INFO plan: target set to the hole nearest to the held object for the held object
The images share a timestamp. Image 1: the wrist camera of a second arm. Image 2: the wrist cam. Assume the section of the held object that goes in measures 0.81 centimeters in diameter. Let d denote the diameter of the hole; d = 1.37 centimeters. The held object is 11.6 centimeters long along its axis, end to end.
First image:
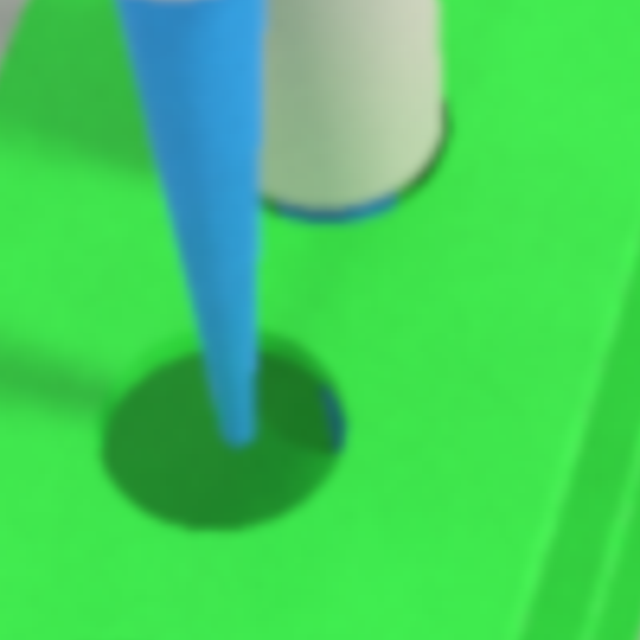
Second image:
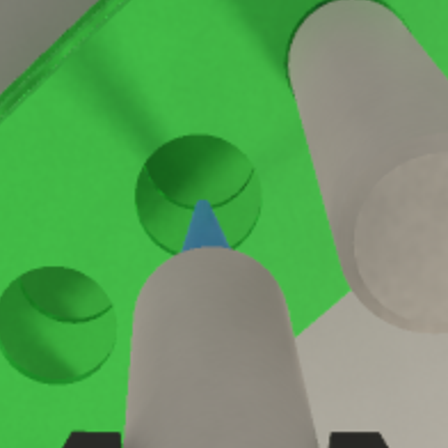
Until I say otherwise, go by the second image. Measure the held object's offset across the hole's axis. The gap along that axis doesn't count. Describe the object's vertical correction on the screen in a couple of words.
Move it up
